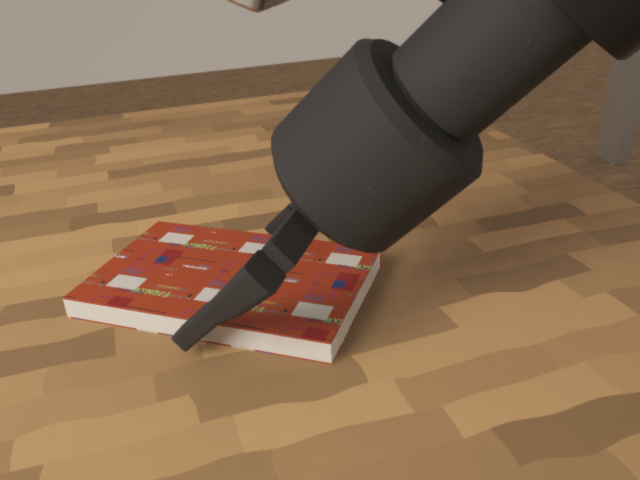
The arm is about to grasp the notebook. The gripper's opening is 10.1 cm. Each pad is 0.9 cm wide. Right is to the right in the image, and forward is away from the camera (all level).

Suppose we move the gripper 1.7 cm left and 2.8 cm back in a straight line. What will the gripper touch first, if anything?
The notebook
